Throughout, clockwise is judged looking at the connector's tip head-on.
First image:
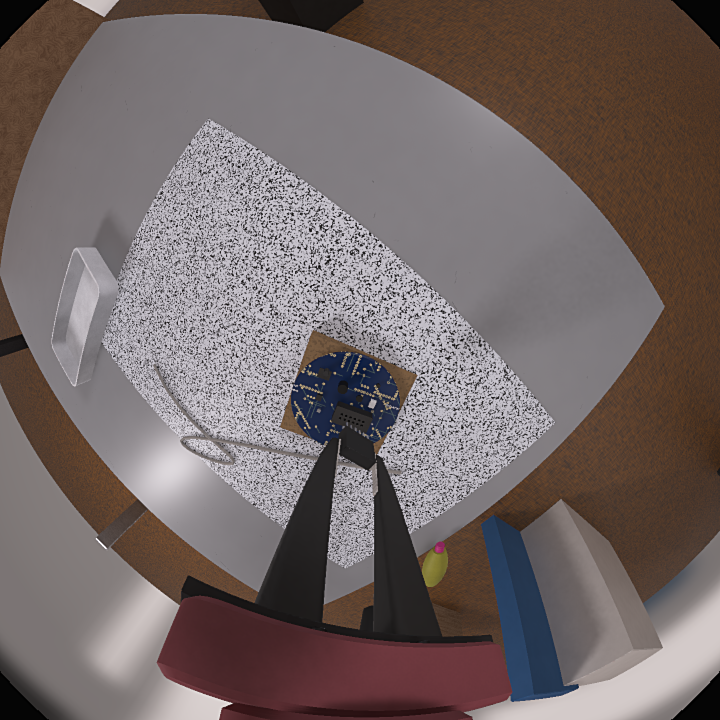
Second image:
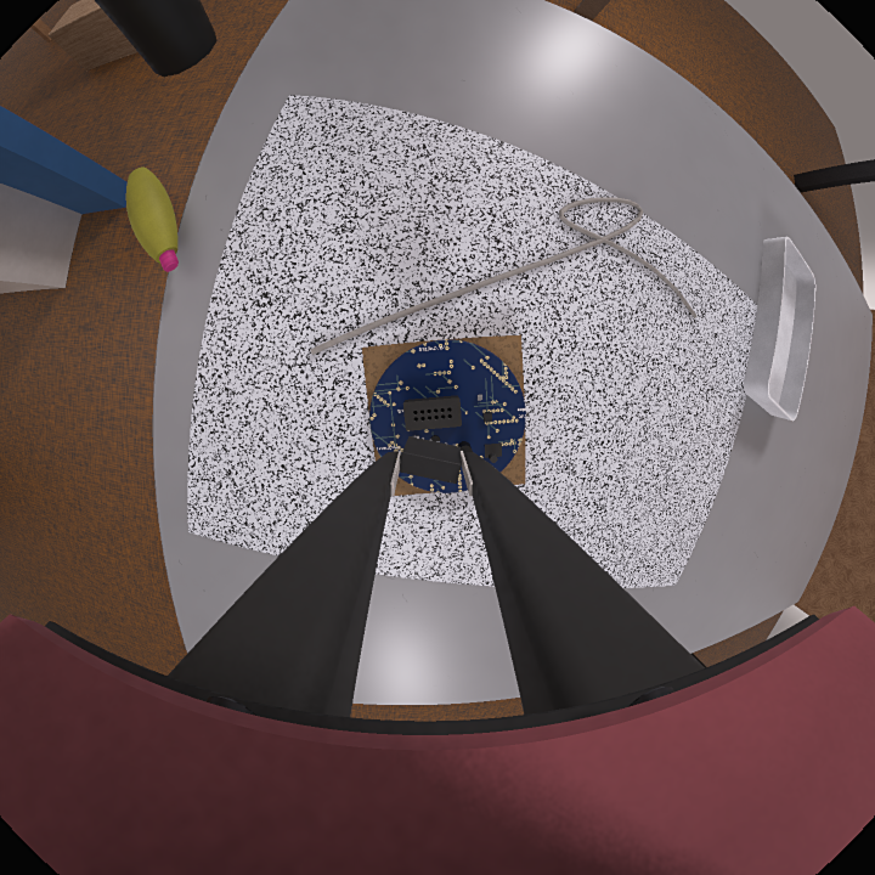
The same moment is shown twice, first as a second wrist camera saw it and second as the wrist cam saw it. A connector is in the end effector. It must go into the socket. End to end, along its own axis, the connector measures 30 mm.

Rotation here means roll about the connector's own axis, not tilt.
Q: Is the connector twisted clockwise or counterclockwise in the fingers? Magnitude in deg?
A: Counterclockwise, 11°
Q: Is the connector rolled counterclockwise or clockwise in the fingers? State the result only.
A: Counterclockwise
